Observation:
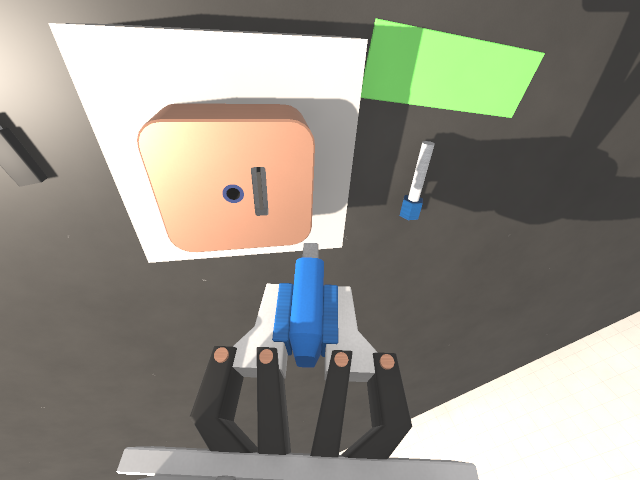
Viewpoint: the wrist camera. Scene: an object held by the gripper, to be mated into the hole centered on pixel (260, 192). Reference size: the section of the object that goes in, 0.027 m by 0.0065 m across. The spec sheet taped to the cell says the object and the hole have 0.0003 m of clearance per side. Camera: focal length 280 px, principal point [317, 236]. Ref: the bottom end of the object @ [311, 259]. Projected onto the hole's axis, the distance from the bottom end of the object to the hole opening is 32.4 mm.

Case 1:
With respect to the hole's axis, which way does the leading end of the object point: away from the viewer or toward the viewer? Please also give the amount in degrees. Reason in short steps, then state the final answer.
If it were straight, the object would be seen about 42° from end-on
It's seen about 58° from end-on
Its tail end leans 58 - 42 = 16° away from the viewer, so its leading end points toward the viewer
=> Toward, 16°
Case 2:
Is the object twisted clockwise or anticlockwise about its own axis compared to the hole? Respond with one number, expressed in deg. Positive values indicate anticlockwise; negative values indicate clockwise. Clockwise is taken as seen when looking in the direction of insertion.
+3
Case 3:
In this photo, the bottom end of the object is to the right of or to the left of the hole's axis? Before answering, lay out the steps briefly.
Leading end at [311, 259], hole at [260, 192]
Gap along the axis ≈ 32.4 mm
Pushed straight in, it lands at [302, 221]
Its miss has a component of 37.0 px to the right
Scale that way ≈ 1.88 px/mm
Offset = 37.0 / 1.88 = 19.7 mm
=> Right
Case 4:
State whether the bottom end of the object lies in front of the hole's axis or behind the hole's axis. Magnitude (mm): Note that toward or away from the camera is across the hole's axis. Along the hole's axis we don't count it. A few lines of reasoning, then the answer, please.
Leading end at [311, 259], hole at [260, 192]
Gap along the axis ≈ 32.4 mm
Pushed straight in, it lands at [302, 221]
Its miss has a component of 34.0 px away from the viewer
Scale that way ≈ 1.61 px/mm
Offset = 34.0 / 1.61 = 21.1 mm
=> Behind, 21.1 mm
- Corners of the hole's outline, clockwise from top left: [250, 167], [265, 166], [268, 215], [255, 216]
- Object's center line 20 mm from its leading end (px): [309, 298]
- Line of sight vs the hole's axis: 28°
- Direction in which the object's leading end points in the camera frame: [0.04, -0.81, 0.59]
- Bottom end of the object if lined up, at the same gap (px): [261, 229]
